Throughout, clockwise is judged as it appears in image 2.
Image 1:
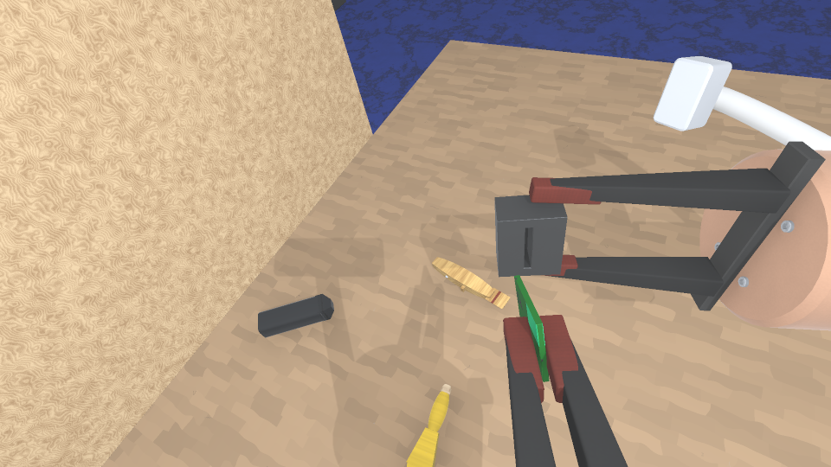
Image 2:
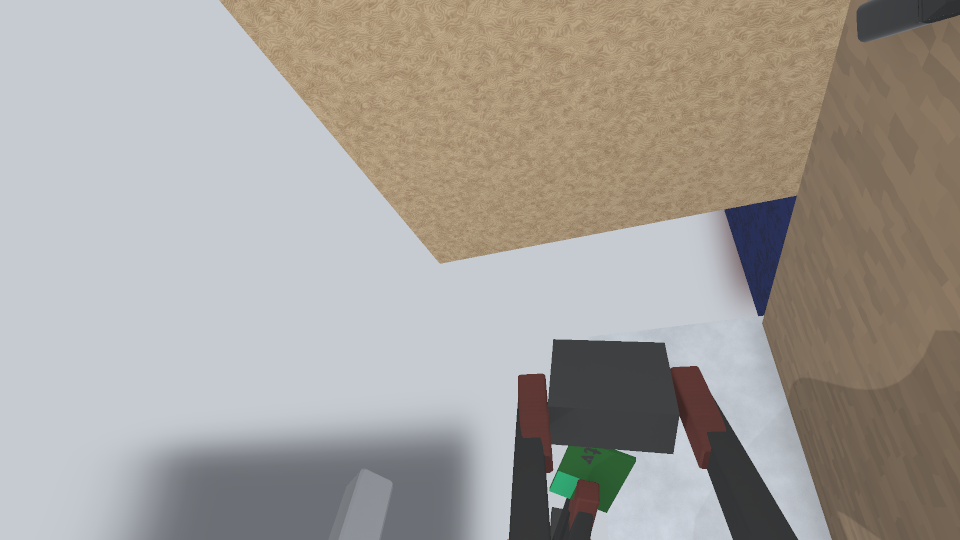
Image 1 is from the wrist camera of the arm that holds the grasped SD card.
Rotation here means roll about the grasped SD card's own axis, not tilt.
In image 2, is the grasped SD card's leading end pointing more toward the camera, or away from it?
Toward

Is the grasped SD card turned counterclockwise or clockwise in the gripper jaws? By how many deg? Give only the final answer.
Clockwise, 5 degrees

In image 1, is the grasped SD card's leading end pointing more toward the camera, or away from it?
Away

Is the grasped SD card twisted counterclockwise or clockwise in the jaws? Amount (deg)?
Clockwise, 5 degrees
